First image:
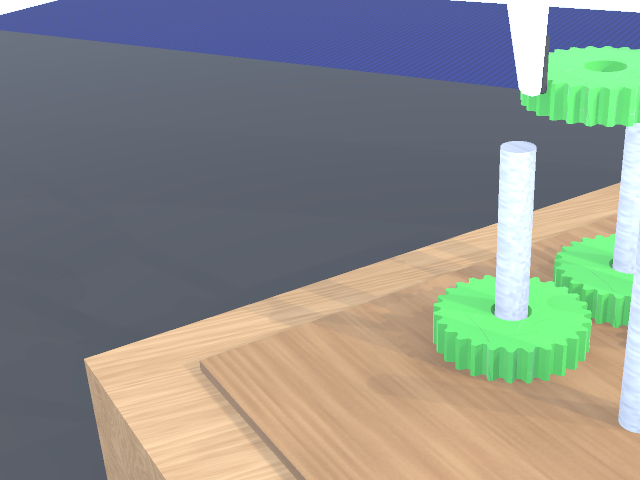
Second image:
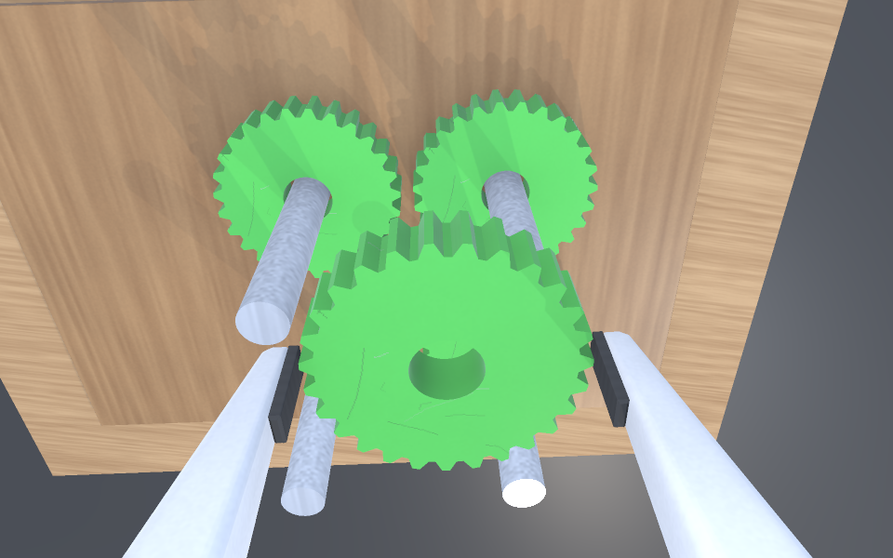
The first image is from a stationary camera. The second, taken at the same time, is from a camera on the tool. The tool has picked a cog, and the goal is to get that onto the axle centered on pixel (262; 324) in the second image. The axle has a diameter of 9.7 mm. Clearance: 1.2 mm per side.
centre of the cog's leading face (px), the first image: (602, 101)
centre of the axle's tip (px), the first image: (518, 146)
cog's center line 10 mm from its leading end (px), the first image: (605, 66)
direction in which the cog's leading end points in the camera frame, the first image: [0.05, 0.90, 0.43]
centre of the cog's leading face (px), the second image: (445, 331)
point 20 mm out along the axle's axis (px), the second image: (234, 402)
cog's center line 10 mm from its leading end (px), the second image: (447, 370)
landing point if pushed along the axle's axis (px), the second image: (444, 311)
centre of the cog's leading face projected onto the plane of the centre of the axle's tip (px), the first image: (600, 121)

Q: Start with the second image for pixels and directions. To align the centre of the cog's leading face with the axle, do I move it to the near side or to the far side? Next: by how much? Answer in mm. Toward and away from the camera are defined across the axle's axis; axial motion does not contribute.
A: 8.9 mm to the far side

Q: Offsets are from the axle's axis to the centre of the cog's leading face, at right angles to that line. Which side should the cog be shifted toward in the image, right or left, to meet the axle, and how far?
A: Left, 31.4 mm

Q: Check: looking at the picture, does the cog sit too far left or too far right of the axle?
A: Too far right

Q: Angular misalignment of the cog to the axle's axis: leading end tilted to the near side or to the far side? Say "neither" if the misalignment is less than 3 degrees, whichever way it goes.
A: neither
